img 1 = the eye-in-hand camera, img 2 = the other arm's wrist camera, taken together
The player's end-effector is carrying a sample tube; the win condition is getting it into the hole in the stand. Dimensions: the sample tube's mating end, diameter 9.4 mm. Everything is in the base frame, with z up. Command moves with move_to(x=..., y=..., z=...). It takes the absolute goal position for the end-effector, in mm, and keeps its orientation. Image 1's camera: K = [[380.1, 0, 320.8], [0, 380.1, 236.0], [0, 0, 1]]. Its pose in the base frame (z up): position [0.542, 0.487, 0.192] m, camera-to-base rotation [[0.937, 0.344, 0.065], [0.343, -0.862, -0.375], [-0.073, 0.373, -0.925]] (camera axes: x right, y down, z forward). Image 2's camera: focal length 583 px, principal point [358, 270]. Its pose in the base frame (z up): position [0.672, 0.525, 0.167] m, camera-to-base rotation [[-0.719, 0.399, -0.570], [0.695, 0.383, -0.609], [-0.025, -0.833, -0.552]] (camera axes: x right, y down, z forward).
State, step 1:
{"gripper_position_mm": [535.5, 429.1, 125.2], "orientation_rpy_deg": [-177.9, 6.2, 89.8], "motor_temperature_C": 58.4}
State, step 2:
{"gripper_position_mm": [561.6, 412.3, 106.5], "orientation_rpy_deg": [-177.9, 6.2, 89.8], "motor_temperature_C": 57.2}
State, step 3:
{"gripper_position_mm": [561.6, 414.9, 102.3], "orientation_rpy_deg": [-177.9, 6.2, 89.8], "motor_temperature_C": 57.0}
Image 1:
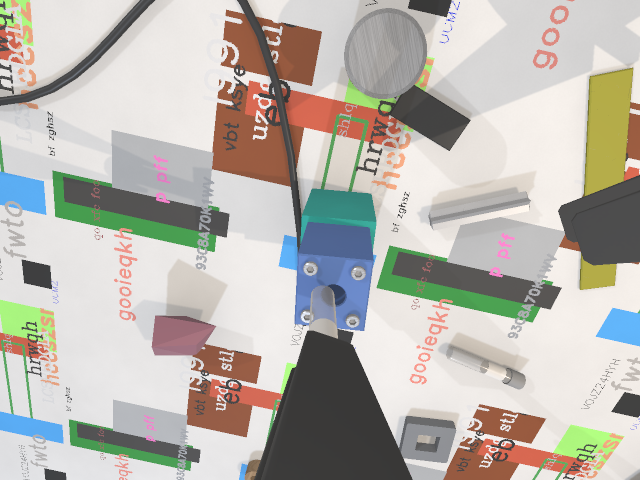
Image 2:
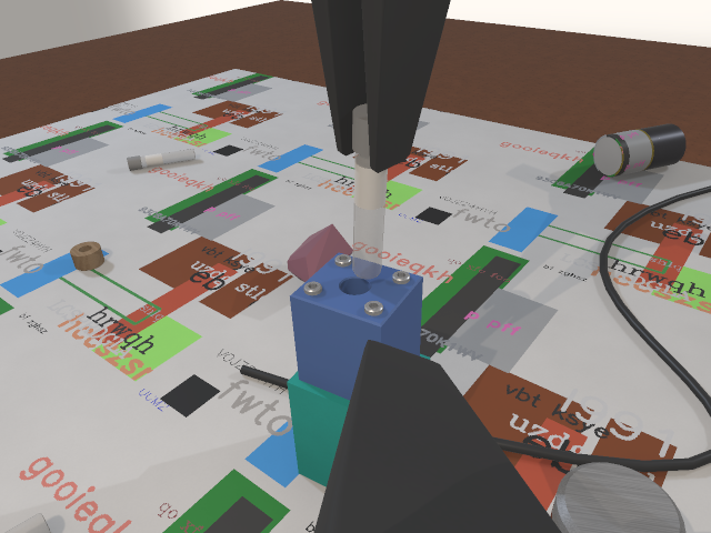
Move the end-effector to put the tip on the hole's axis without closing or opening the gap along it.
move_to(x=566.4, y=414.2, z=102.3)
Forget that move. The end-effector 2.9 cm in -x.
move_to(x=532.6, y=414.9, z=102.3)
